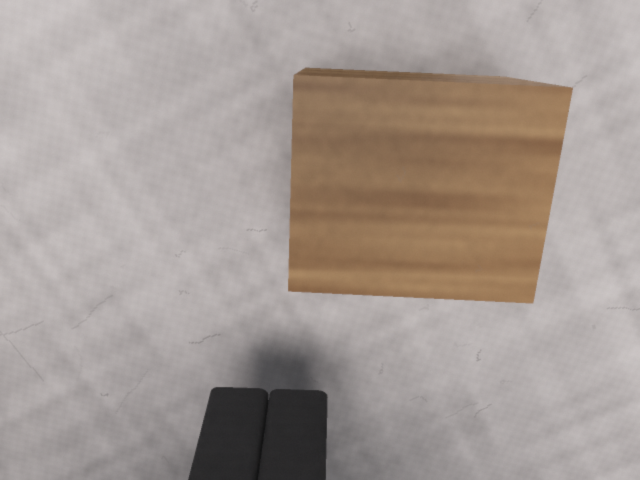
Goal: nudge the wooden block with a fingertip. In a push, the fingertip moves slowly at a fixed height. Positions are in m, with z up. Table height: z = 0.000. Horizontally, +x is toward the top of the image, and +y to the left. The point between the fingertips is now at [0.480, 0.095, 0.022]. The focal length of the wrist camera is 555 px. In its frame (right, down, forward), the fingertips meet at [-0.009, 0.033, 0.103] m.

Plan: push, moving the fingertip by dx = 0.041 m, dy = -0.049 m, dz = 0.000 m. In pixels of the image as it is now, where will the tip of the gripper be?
[568, 207]

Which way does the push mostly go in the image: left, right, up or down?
right

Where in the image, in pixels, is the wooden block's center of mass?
[407, 173]

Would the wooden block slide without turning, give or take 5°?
No

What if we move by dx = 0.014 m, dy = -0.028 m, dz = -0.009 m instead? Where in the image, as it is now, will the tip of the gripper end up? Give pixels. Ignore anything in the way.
[417, 329]

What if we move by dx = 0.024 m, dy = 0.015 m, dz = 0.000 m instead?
[180, 296]

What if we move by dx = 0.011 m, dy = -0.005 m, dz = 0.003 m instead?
[294, 378]

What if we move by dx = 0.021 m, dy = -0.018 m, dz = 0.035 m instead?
[392, 460]
